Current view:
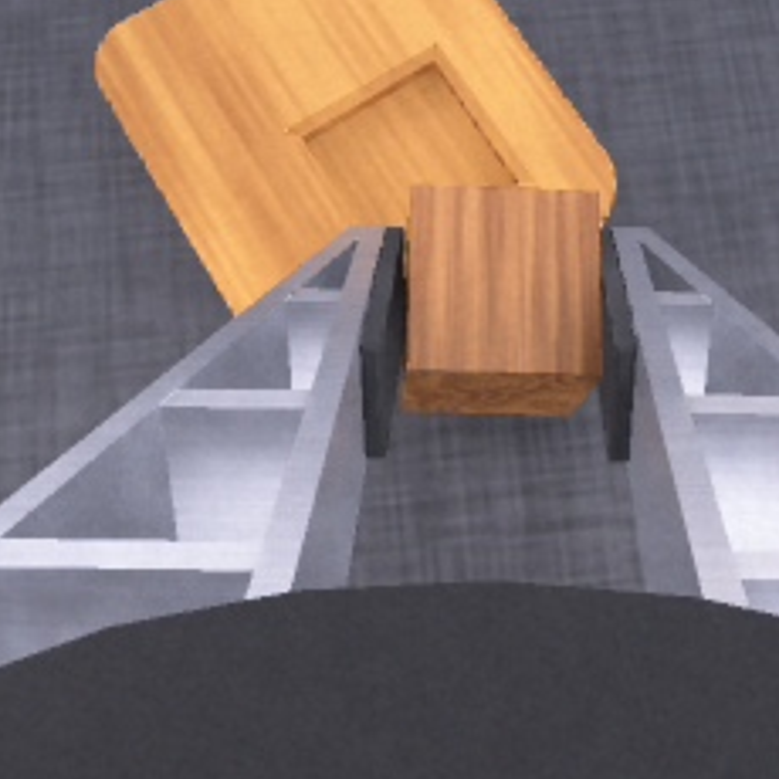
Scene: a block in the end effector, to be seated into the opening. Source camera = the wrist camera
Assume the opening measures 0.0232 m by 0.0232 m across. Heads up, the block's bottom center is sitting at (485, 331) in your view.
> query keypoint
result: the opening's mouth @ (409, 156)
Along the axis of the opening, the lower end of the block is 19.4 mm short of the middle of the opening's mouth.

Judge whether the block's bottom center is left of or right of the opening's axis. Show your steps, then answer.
Bottom at (485, 331), opening at (409, 156)
Gap along the axis ≈ 19.4 mm
Pushed straight in, it lands at (482, 358)
Its miss has a component of 63.3 px right
Scale that way ≈ 7.09 px/mm
Offset = 63.3 / 7.09 = 8.9 mm
So: right
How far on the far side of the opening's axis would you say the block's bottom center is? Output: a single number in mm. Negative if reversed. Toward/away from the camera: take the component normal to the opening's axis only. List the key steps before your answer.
Bottom at (485, 331), opening at (409, 156)
Gap along the axis ≈ 19.4 mm
Pushed straight in, it lands at (482, 358)
Its miss has a component of 205.7 px toward the camera
Scale that way ≈ 6.86 px/mm
Offset = 205.7 / 6.86 = 30.0 mm
So: -30.0
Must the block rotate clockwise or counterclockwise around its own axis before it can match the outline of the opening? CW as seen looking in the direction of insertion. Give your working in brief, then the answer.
Across its bottom, its midline runs from (403, 328) to (566, 333)
Matched to the opening, that would run from (416, 374) to (552, 290)
So it's rolled about 34° clockwise
So: counterclockwise
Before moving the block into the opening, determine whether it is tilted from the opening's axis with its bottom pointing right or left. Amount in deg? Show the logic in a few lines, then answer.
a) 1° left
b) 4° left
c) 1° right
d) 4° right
Bottom at (485, 331)
20 mm back along its center line: (502, 284)
If it were straight, that would be at (489, 294)
The difference has a component of 13.4 px right
At about 9.68 px/mm, that's 13.4 / 9.68 = 1.4 mm
Its tail end leans asin(1.4 / 20) = 4° that way, so its bottom points left
So: b
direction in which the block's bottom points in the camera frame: [-0.08, 0.35, 0.93]
